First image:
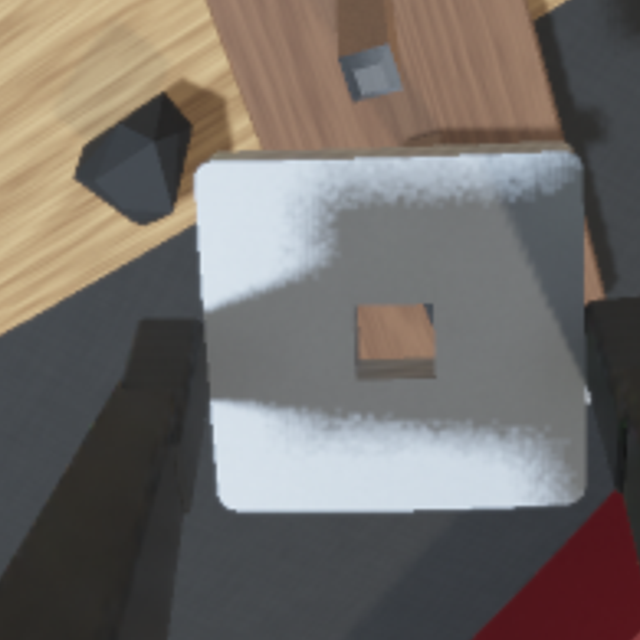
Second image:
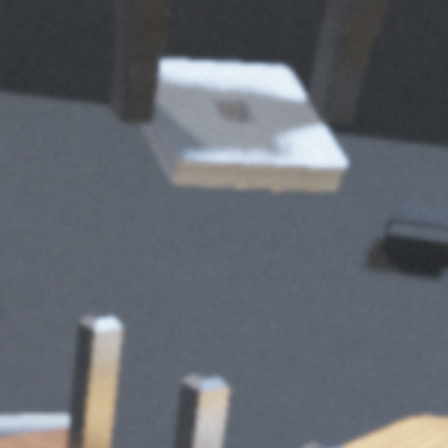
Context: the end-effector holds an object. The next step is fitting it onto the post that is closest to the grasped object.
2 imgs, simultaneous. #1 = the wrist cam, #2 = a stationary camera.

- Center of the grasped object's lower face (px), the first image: (396, 323)
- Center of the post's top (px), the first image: (371, 79)
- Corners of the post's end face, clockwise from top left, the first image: (353, 71), (380, 63), (388, 87), (361, 94)
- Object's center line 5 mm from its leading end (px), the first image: (394, 338)
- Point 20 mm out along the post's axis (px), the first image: (375, 149)
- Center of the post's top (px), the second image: (205, 376)
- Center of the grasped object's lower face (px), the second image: (226, 137)
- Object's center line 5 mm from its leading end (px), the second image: (233, 116)
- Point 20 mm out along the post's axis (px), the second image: (217, 288)
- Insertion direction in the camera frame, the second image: [-0.03, 0.90, 0.43]
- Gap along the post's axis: 51.9 mm
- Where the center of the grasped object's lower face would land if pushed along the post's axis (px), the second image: (196, 371)
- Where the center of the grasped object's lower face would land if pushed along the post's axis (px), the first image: (378, 97)
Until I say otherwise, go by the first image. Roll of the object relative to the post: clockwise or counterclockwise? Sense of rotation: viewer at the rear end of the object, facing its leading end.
Clockwise
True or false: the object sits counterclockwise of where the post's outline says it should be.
False.
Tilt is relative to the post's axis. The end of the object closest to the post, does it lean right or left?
It leans right.
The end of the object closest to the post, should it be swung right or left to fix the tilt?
It should be swung left.
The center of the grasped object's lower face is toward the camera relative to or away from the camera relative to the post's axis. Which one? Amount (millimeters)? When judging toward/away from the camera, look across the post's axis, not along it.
2.9 mm away
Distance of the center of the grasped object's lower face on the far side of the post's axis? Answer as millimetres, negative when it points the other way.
+2.9
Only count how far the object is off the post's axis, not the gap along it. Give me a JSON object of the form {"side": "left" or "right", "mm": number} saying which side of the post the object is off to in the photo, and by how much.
{"side": "right", "mm": 0.8}
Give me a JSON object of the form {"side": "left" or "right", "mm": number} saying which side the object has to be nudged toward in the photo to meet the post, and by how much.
{"side": "left", "mm": 0.8}
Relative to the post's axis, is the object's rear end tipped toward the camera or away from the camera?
Toward
